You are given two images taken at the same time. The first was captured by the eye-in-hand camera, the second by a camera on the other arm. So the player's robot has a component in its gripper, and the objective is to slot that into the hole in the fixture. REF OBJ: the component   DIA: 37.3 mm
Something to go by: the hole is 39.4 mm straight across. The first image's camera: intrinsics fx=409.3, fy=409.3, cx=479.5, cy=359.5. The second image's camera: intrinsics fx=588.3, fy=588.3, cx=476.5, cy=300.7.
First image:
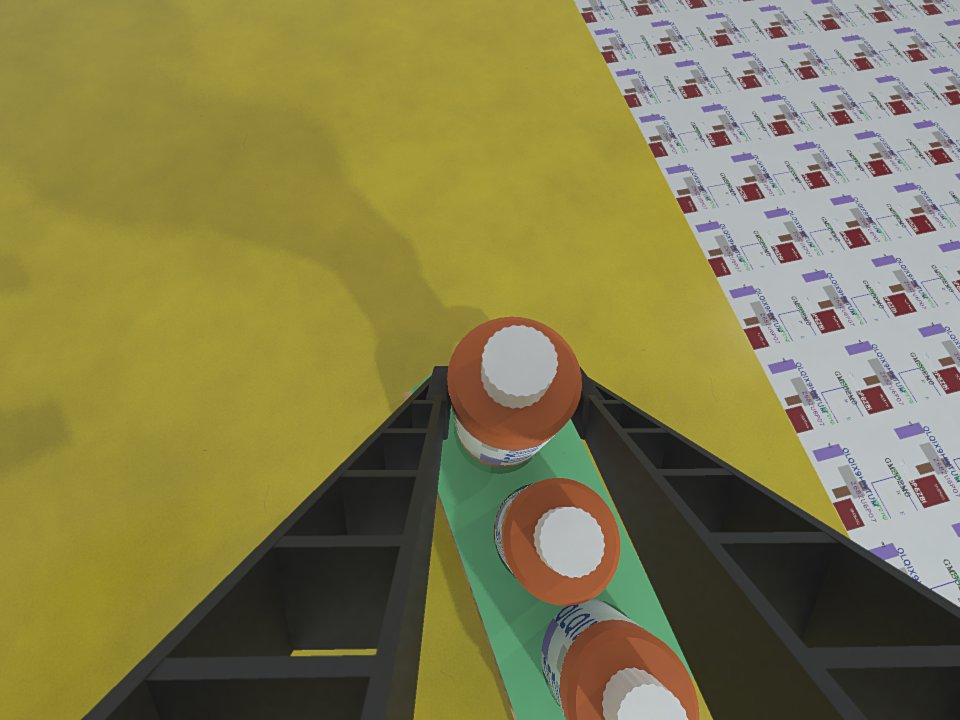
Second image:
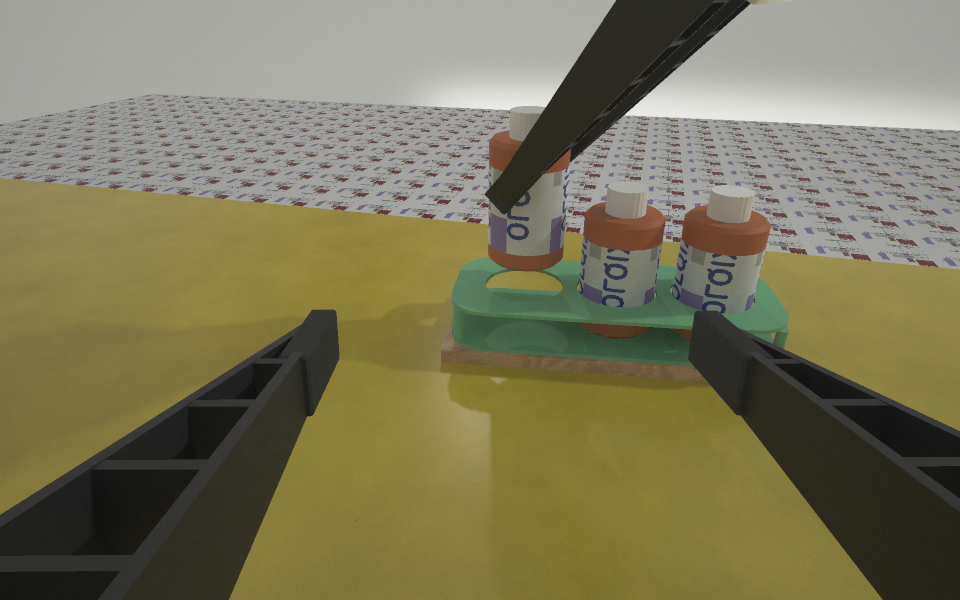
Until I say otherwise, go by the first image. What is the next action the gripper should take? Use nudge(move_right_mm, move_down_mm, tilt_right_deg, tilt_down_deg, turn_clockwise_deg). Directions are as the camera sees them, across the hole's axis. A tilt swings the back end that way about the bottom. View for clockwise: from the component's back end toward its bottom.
nudge(-0.2, 0.1, 0, 0, 0)
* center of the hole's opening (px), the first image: [498, 427]
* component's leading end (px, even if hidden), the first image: [501, 420]
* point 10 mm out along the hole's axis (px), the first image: [500, 423]
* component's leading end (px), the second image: [525, 257]
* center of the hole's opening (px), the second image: [524, 283]
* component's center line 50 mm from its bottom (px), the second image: [529, 157]
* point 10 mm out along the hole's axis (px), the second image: [524, 265]
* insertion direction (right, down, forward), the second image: [0.00, 0.89, 0.46]
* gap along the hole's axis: 15 mm
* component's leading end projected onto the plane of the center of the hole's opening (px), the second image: [524, 283]
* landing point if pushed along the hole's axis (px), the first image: [499, 427]
